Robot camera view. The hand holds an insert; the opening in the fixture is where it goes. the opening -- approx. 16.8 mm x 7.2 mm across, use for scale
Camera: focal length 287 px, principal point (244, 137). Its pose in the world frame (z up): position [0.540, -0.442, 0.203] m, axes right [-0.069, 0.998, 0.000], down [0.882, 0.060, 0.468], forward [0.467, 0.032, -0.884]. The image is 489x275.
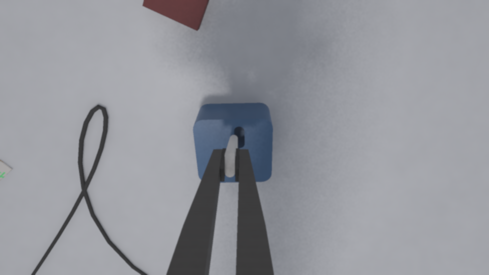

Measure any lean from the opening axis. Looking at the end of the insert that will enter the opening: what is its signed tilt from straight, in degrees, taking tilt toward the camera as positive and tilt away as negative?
-16°
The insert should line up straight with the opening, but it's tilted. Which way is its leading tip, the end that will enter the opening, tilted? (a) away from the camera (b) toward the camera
a
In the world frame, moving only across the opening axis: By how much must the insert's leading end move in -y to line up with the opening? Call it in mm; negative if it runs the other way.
-3.5
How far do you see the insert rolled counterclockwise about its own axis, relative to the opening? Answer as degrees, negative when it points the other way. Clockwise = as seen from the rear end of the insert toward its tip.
-1
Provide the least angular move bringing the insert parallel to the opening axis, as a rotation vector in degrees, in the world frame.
[-2, 16, 0]
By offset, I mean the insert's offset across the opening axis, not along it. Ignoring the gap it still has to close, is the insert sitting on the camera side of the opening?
No
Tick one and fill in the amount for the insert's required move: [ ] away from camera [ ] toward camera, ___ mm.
Toward camera, 4.6 mm
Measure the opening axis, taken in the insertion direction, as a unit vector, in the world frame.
[0.00, 0.00, -1.00]
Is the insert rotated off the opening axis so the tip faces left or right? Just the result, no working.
right
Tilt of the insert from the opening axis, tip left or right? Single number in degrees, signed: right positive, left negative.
2
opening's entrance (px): (239, 137)
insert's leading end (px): (233, 145)
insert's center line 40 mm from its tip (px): (230, 162)
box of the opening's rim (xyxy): [233, 126, 244, 148]
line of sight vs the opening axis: 28°
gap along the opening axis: 3.5 mm
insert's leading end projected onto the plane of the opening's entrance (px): (233, 143)
